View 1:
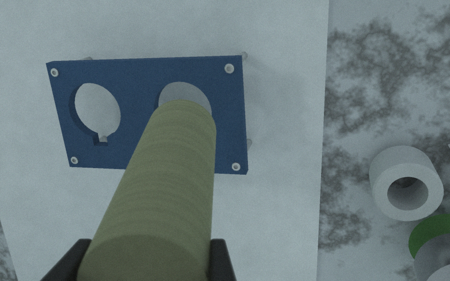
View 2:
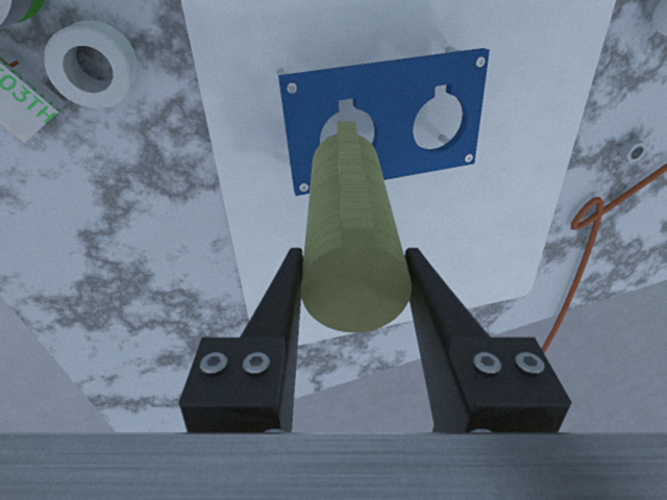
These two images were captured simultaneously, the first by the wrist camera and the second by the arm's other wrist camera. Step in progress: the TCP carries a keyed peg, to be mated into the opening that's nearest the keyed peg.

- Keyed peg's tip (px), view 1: (182, 131)
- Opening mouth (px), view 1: (182, 111)
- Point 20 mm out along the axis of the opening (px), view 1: (169, 123)
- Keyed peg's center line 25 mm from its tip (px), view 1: (176, 154)
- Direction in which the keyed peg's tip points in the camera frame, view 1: [0.00, -0.41, 0.91]
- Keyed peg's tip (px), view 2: (345, 165)
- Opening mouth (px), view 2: (349, 139)
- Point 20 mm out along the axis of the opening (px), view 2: (359, 152)
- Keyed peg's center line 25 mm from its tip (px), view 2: (347, 185)
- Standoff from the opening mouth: 32.6 mm
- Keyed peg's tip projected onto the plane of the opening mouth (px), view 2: (329, 142)
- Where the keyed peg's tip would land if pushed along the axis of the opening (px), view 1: (201, 111)
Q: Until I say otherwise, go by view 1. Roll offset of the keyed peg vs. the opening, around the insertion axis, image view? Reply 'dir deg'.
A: cw 4
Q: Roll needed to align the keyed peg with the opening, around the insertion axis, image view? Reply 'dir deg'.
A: ccw 4
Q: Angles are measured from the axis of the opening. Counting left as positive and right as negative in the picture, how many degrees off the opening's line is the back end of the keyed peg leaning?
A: -14°
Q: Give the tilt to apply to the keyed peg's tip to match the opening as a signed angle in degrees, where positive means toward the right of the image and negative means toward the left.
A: +14°
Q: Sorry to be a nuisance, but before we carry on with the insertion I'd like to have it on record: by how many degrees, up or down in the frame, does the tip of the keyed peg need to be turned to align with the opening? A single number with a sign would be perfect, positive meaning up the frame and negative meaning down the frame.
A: -2°
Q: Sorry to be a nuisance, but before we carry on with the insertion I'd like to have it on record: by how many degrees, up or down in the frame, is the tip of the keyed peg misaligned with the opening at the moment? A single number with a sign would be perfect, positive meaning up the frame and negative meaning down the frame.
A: +2°
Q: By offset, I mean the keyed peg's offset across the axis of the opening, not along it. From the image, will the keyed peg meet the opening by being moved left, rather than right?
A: Yes
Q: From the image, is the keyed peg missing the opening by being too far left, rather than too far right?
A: No
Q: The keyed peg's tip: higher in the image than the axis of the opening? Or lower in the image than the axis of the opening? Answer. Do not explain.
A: Higher
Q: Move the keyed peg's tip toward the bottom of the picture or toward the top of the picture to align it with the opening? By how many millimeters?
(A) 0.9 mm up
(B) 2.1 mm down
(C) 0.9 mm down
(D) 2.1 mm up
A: C
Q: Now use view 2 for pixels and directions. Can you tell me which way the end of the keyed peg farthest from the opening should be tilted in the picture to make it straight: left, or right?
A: Right
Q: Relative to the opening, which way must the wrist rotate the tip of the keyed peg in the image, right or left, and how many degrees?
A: Left, 14 degrees
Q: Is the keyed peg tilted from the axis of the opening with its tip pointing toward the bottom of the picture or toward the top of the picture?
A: Down
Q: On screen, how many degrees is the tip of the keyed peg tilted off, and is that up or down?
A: 2°, down
